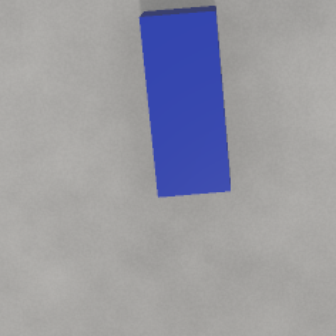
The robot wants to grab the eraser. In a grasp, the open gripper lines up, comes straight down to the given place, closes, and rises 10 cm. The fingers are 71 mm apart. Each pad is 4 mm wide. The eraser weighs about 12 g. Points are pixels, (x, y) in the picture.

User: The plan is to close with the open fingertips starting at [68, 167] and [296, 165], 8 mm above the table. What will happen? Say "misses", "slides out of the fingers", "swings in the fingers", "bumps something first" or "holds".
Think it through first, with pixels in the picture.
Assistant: Way in: clear.
The fingers overlap it by 4 mm from their tips.
Width at the pads: 22 mm
Once gripped, the pads press on it head-on.
Weight: about 12 g
Center of mass: [187, 100], 21 mm horizontally from the middle of where it's gripped
The pads can hold that.
Answer: holds
